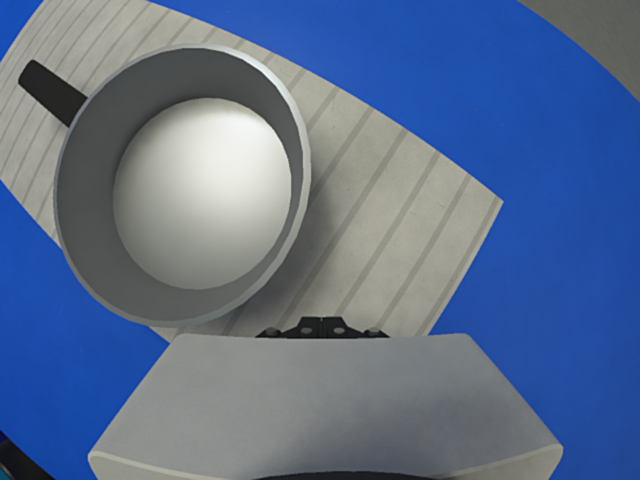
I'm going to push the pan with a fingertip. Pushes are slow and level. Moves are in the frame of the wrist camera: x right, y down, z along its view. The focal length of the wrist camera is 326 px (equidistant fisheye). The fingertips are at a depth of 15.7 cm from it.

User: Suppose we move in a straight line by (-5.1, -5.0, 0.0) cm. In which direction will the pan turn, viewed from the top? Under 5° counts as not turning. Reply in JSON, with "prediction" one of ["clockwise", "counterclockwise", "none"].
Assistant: {"prediction": "none"}

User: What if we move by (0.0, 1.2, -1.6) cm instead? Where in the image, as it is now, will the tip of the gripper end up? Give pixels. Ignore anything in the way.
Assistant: (321, 372)

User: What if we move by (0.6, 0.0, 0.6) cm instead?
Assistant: (333, 334)
